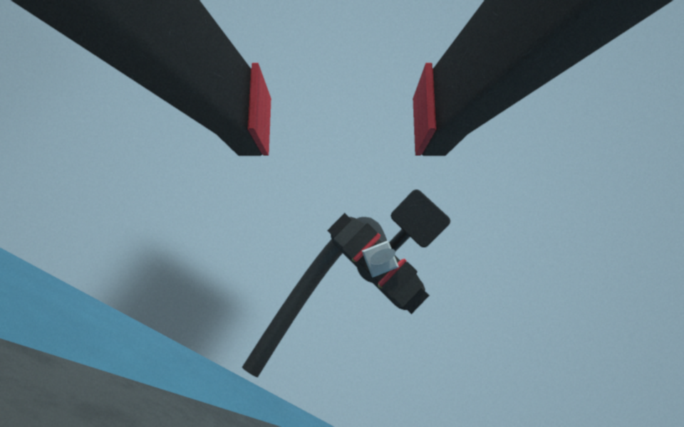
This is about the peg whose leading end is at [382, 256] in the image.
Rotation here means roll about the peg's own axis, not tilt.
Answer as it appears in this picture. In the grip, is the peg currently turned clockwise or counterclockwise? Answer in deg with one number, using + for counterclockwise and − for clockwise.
-23.9
